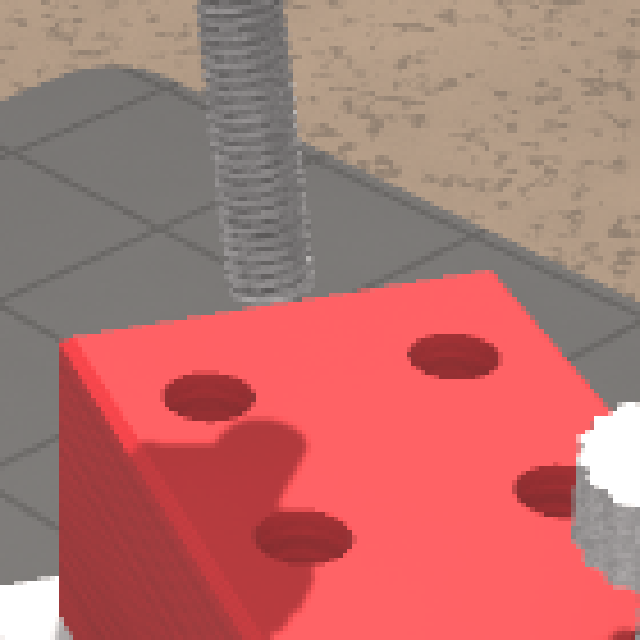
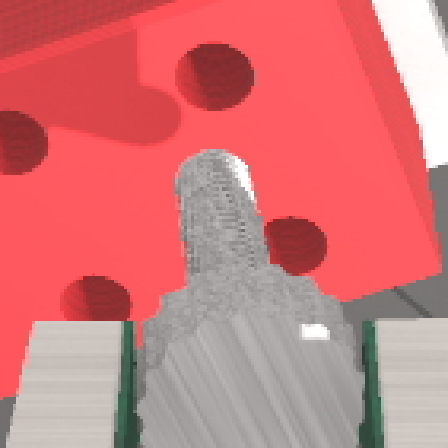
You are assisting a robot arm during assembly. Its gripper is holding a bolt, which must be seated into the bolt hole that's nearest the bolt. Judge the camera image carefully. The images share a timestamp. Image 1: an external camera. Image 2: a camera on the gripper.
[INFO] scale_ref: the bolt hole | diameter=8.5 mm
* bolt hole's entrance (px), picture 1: (208, 396)
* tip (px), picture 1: (271, 287)
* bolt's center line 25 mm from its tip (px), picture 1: (241, 22)
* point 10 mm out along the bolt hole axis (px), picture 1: (210, 299)
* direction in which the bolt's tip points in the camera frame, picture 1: [0.13, 0.94, 0.31]
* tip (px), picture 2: (212, 182)
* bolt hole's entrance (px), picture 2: (214, 77)
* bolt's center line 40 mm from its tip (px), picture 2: (253, 408)
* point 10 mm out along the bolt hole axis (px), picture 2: (213, 129)
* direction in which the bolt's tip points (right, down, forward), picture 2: [-0.08, -0.43, 0.90]
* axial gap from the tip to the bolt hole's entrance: 12 mm
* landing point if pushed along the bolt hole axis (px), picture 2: (213, 120)
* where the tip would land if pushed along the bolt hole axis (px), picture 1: (268, 399)
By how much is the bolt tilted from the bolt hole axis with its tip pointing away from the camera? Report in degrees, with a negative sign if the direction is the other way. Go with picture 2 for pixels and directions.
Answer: 7
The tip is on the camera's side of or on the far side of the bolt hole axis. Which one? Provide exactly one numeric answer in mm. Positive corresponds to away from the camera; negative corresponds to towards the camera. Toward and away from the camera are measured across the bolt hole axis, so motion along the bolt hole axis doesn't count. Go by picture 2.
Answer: 5
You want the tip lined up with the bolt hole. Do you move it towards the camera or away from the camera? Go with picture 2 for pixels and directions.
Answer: towards
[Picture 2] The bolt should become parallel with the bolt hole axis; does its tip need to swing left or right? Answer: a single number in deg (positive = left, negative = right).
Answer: -5
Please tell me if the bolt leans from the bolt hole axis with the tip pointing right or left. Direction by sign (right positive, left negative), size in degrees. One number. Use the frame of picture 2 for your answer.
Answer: -5
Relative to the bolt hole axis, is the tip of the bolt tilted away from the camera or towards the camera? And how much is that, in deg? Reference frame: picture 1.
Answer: towards, 6°
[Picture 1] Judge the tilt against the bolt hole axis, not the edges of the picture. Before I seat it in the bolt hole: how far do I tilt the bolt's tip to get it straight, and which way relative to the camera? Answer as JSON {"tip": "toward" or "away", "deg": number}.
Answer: {"tip": "away", "deg": 6}
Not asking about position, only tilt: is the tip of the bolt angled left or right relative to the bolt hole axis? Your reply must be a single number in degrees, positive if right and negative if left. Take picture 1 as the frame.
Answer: 7
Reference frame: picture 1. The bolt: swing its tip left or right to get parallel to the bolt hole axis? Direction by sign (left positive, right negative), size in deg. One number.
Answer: 7
